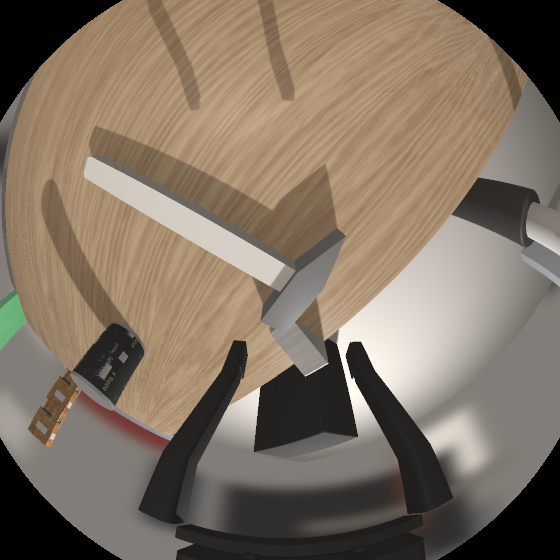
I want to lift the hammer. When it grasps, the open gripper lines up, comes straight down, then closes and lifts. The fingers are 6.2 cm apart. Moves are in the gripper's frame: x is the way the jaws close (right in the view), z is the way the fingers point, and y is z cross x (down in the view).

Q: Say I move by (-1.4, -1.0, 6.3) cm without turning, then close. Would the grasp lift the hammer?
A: No.

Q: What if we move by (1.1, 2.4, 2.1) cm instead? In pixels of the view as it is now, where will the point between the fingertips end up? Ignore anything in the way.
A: (309, 351)

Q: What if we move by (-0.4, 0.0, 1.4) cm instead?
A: (291, 333)

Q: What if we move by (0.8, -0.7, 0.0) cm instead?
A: (311, 342)

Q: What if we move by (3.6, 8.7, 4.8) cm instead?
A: (323, 369)

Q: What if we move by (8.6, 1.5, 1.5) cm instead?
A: (400, 343)

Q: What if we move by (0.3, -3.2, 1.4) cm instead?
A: (305, 292)

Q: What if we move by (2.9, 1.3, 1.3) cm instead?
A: (336, 348)
